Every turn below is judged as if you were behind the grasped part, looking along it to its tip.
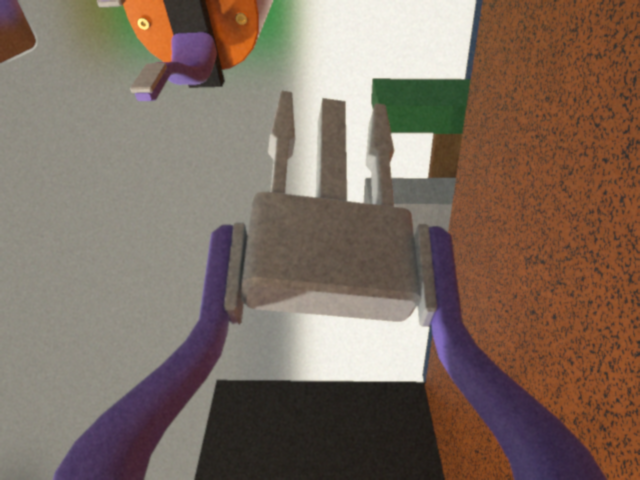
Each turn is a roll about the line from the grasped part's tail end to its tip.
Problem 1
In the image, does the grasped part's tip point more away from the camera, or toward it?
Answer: away

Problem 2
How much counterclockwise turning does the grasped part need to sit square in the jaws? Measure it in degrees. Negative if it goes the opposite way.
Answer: 10
